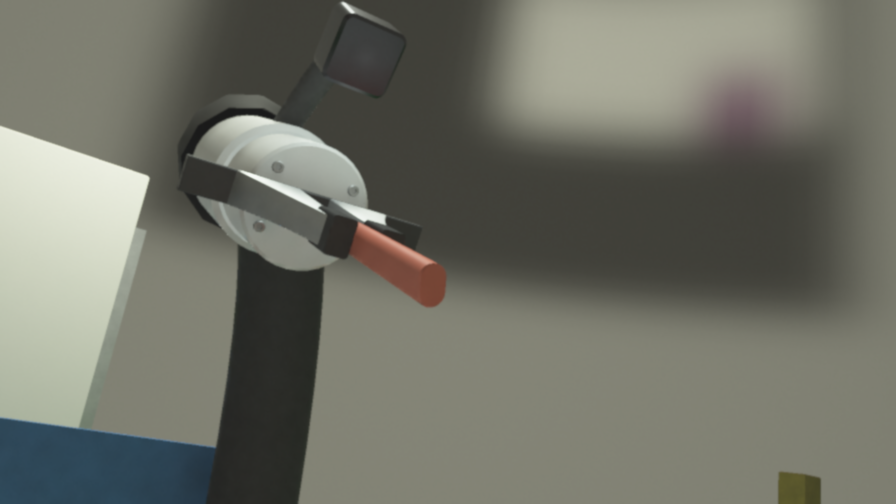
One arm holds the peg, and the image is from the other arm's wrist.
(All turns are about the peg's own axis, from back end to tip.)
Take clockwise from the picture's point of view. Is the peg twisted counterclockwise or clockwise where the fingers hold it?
counterclockwise
